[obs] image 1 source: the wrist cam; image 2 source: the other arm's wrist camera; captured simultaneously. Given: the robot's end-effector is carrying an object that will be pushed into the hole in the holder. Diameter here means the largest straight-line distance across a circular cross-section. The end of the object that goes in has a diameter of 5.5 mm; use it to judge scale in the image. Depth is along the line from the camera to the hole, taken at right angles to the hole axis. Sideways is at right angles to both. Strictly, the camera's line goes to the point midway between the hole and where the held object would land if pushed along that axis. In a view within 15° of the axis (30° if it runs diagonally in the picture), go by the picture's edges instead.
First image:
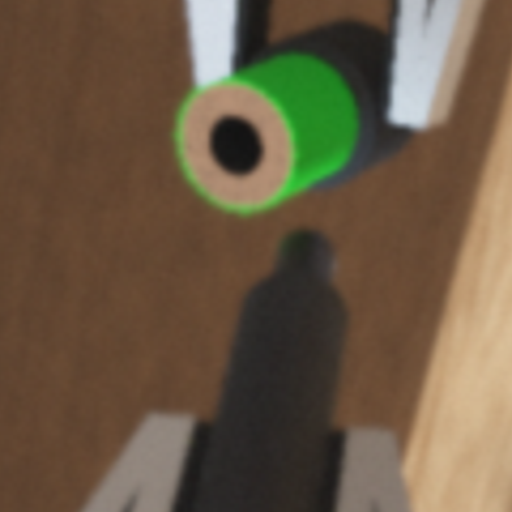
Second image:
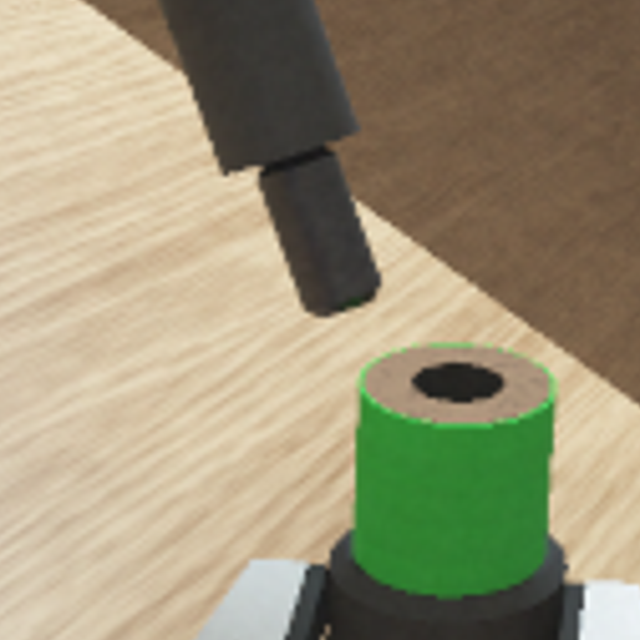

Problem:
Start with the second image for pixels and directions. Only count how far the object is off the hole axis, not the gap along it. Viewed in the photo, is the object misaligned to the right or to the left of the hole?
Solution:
Left
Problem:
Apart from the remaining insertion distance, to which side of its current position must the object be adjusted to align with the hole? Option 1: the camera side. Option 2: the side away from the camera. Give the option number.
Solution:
1
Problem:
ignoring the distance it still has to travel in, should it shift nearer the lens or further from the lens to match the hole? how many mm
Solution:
nearer the lens, 9.2 mm
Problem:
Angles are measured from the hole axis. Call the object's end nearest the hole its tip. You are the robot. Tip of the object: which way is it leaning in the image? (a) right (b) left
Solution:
a
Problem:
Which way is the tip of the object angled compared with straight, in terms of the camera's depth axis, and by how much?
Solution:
Toward the camera, 16°
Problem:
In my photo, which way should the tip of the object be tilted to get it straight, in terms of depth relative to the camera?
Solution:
Away from the camera
